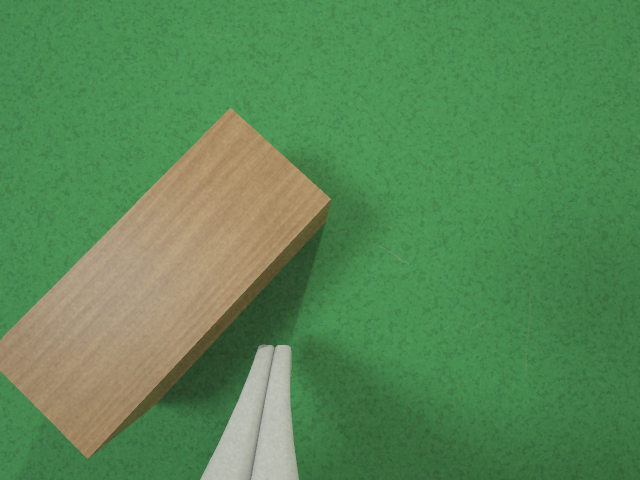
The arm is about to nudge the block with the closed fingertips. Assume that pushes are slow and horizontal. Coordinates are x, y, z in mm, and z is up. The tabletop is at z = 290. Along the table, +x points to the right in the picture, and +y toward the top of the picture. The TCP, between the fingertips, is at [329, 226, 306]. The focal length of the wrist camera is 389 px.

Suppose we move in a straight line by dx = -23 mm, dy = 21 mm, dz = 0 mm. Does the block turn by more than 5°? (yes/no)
no
